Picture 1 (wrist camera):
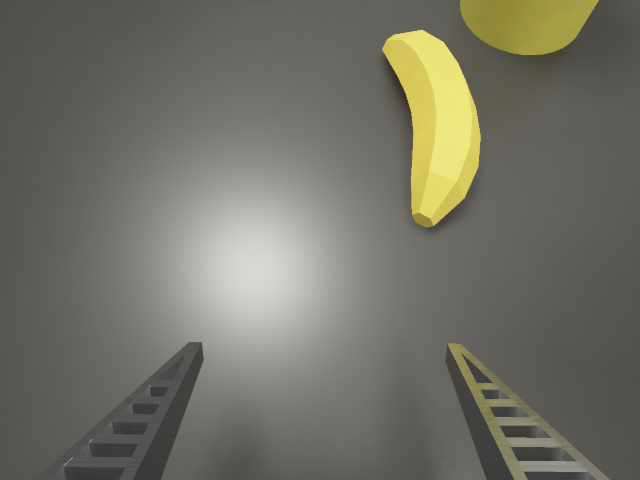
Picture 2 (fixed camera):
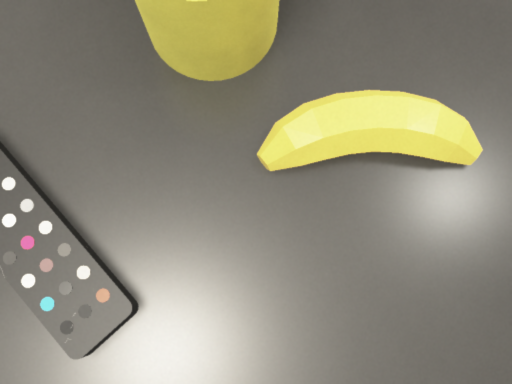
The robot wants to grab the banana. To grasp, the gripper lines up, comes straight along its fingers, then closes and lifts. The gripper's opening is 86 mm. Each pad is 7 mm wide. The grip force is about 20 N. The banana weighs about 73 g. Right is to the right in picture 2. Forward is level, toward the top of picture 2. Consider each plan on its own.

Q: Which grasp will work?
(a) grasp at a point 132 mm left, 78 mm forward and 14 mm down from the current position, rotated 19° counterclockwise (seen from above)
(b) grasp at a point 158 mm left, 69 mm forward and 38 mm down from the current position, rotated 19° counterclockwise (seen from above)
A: (b)

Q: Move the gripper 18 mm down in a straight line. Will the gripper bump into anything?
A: No.

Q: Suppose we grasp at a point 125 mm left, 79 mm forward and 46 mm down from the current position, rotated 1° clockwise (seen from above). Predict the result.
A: It's held firmly, and lifts cleanly.

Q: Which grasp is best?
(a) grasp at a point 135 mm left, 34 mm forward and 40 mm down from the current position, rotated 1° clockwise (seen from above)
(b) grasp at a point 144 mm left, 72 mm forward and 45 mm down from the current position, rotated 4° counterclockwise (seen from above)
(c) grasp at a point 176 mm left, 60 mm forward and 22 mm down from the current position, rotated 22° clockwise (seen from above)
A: (b)

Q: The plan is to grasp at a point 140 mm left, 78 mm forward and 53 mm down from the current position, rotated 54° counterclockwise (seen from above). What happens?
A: A finger hits the banana on the way in.

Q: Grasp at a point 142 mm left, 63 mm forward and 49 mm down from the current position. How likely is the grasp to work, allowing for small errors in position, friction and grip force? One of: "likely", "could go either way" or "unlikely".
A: likely
